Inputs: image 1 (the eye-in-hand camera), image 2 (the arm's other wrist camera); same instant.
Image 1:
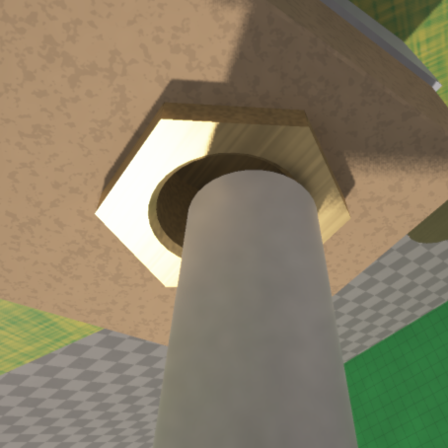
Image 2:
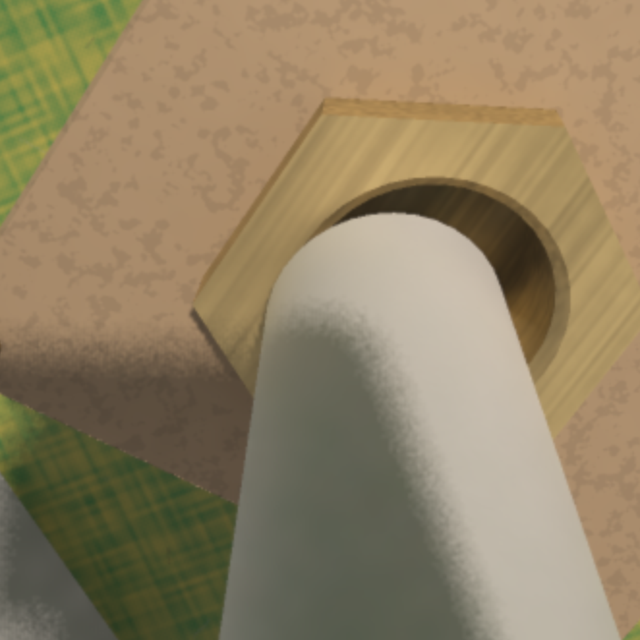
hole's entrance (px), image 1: (229, 216)
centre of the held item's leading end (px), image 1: (253, 220)
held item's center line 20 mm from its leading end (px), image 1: (254, 296)
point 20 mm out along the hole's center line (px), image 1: (230, 289)
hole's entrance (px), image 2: (430, 309)
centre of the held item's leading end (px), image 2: (387, 322)
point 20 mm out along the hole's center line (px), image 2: (439, 412)
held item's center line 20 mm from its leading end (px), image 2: (397, 429)
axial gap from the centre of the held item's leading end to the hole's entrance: 2 mm
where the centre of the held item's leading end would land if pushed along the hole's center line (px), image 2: (387, 313)
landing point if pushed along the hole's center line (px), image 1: (252, 214)
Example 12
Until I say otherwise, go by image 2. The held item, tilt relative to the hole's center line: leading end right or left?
left
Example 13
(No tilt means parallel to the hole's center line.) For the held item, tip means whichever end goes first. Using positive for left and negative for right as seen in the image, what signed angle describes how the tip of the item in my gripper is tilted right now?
2.9°
